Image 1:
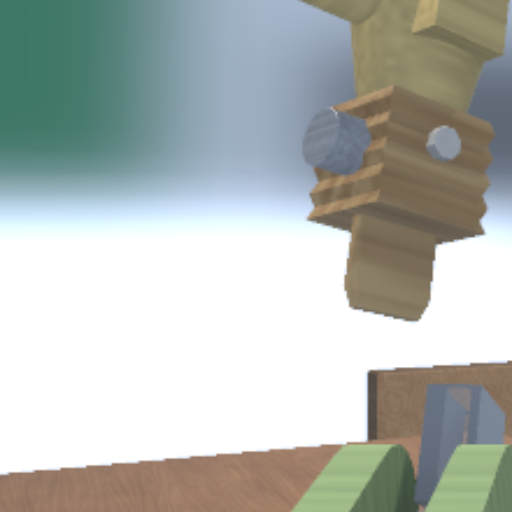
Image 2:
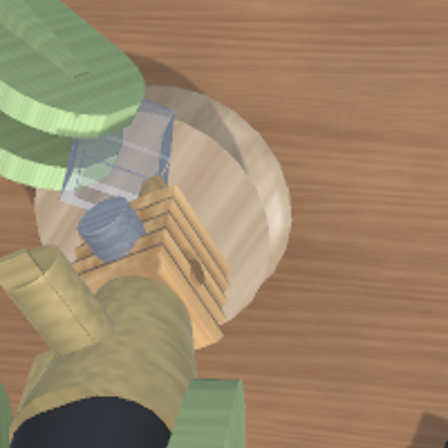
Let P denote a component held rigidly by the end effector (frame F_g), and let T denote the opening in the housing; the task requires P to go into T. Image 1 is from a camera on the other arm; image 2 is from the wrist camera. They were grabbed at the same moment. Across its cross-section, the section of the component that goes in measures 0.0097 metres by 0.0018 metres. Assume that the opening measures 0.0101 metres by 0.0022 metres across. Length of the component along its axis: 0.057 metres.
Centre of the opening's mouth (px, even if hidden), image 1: (468, 400)
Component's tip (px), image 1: (385, 314)
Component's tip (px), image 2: (169, 199)
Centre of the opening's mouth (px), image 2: (112, 202)
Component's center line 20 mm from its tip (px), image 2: (144, 311)
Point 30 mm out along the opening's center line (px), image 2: (85, 370)
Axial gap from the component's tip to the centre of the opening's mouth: 9.2 mm
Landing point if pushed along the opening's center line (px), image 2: (174, 155)
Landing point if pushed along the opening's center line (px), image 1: (372, 408)
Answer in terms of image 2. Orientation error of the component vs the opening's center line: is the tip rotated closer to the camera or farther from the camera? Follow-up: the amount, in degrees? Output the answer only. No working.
0 degrees
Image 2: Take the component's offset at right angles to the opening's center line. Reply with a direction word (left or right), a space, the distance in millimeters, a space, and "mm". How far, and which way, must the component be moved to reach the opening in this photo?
left 6.9 mm
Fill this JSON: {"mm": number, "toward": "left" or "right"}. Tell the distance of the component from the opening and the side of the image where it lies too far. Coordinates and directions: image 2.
{"mm": 6.9, "toward": "right"}
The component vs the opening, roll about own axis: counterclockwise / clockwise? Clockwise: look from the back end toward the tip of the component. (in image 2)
Clockwise
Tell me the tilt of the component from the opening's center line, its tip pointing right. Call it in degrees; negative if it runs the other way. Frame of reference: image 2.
+4
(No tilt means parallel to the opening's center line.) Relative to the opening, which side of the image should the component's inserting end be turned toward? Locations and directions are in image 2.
Left
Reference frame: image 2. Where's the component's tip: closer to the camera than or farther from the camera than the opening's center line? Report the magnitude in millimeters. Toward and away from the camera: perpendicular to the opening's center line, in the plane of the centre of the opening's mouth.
8.5 mm closer
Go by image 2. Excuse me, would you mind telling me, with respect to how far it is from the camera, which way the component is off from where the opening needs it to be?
Too near the camera
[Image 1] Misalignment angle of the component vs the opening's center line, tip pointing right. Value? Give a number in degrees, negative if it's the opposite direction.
0
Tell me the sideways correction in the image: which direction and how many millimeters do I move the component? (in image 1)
Right, 8.7 mm
